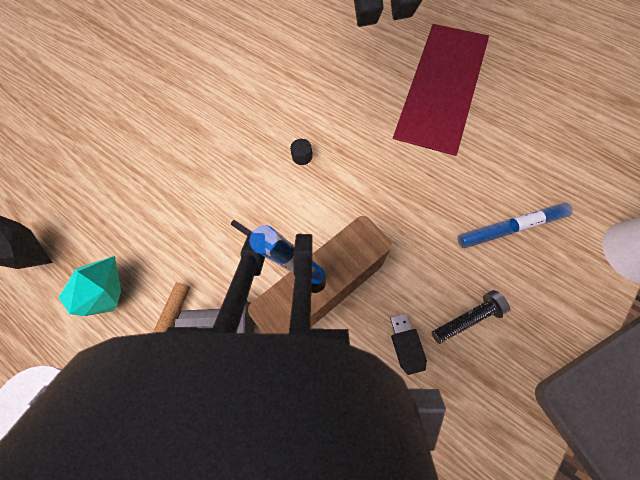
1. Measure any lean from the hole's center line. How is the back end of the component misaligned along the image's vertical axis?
Tilted down
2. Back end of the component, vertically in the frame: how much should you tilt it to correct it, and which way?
4.6°, up
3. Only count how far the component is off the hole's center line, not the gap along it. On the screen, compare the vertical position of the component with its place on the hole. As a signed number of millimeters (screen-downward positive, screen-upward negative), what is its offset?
-3.7 mm
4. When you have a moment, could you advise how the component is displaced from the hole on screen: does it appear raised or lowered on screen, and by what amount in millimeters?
Raised, 3.7 mm
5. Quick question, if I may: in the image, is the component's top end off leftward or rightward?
It is off 10.4° leftward.
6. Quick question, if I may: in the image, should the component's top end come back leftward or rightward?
It should come back 10.4° rightward.
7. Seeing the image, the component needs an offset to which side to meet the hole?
The left
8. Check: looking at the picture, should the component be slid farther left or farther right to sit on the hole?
Farther left
